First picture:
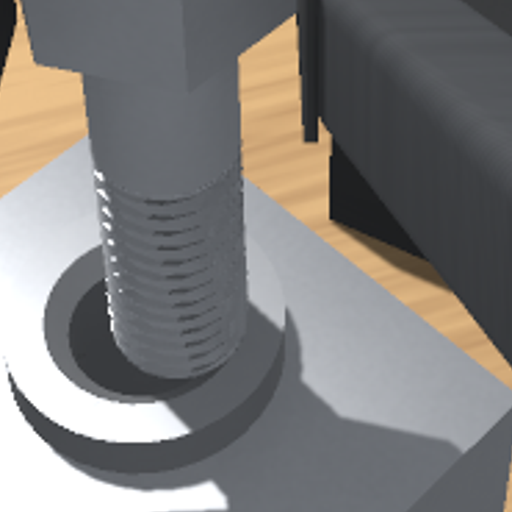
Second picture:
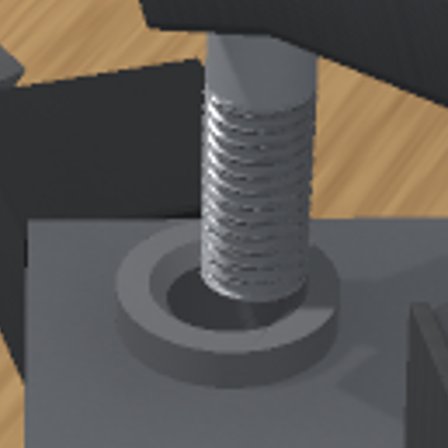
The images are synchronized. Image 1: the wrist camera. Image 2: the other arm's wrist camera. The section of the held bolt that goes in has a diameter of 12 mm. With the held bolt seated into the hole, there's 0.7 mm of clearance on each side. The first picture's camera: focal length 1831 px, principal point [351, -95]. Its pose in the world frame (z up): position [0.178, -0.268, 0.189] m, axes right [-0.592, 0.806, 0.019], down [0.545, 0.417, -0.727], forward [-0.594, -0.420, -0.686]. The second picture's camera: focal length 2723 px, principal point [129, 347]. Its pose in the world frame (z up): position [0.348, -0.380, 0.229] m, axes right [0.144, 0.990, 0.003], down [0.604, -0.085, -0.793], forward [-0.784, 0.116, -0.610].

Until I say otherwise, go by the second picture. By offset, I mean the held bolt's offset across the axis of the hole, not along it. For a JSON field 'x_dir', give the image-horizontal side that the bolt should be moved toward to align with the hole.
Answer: left

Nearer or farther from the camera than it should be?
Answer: farther

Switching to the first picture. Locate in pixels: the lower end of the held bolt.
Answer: [180, 322]

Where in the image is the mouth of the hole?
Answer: [143, 315]

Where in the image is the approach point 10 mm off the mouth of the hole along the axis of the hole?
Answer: [136, 245]

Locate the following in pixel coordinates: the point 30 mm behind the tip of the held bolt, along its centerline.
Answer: [162, 93]

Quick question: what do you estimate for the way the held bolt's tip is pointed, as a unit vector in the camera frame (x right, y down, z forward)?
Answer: [-0.02, 0.73, 0.69]

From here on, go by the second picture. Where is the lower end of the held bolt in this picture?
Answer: [253, 273]

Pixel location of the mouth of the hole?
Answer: [228, 283]

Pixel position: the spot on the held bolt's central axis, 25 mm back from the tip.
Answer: [261, 78]

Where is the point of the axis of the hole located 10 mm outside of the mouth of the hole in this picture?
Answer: [230, 207]

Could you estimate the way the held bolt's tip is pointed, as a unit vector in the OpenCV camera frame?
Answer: [0.00, 0.79, 0.61]

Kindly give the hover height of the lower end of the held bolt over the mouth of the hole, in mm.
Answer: 0.1 mm

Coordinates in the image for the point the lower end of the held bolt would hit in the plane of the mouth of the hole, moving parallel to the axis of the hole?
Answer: [253, 274]

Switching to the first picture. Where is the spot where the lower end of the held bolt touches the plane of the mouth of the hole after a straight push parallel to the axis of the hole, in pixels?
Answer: [180, 323]

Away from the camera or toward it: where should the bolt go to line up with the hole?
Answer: Away from it

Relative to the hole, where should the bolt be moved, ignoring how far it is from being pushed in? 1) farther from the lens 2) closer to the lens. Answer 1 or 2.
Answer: 1
